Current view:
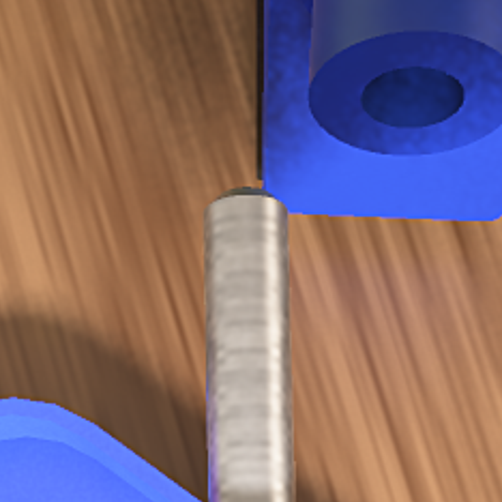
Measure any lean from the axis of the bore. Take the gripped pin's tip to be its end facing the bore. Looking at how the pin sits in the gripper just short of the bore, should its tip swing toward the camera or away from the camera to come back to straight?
Its tip should swing 4° away from the camera.
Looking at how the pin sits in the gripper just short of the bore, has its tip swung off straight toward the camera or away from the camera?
Its tip has swung 4° toward the camera.
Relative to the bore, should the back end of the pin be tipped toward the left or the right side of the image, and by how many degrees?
Toward the left side, 4 degrees
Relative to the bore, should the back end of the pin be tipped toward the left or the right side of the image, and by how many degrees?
Toward the left side, 4 degrees
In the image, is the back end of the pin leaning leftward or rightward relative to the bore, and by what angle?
Rightward, 4°
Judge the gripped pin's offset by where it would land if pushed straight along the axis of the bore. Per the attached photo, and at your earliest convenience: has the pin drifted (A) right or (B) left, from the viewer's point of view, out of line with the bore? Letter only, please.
B
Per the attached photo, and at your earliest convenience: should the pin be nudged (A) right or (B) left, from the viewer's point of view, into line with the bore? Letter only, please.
A
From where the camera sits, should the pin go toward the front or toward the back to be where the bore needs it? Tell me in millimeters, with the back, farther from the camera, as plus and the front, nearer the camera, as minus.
+1.5 mm
